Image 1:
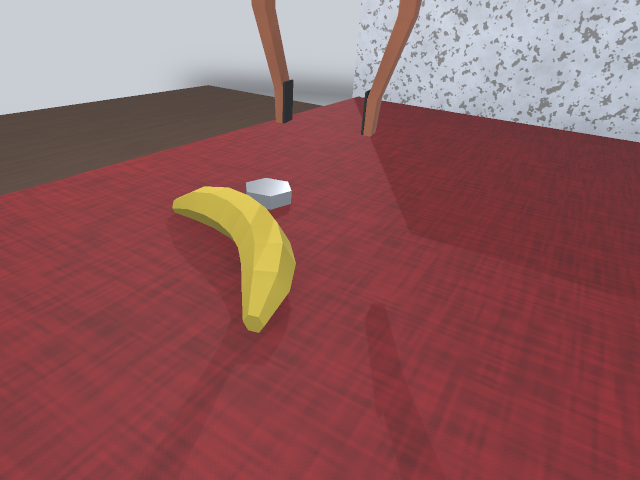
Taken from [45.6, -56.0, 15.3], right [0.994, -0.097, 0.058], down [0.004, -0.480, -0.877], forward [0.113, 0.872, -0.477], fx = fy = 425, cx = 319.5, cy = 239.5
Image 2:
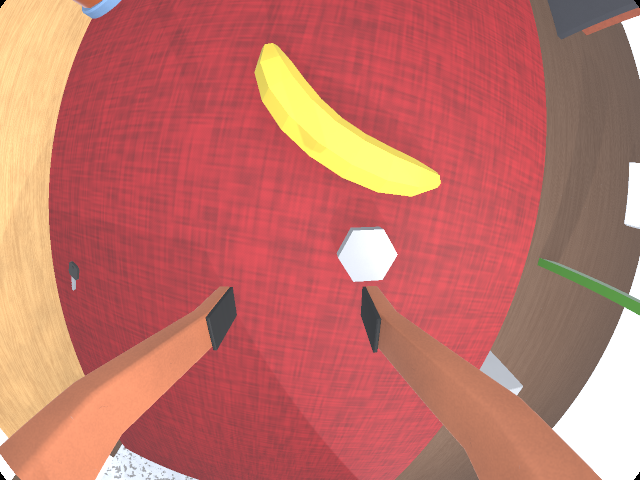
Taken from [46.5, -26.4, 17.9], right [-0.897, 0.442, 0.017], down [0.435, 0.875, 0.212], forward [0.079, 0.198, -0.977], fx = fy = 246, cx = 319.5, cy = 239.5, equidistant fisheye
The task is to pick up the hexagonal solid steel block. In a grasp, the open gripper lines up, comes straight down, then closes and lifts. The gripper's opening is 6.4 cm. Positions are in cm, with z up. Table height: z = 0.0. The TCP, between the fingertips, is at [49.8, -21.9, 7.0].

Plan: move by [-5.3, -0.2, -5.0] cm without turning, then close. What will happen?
The fingers miss it, and close on air.

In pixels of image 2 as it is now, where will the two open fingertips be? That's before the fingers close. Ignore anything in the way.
[323, 233] and [414, 232]
